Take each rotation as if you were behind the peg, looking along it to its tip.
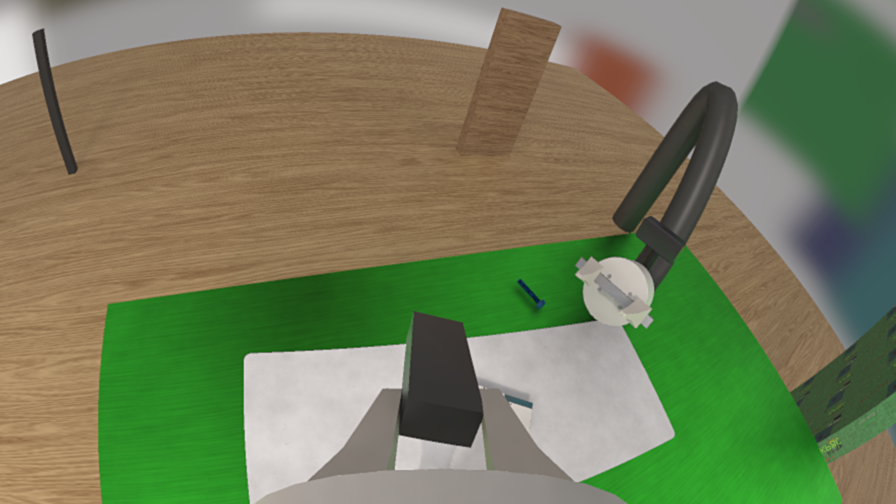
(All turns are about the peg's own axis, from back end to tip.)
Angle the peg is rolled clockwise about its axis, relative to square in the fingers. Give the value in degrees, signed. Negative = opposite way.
15
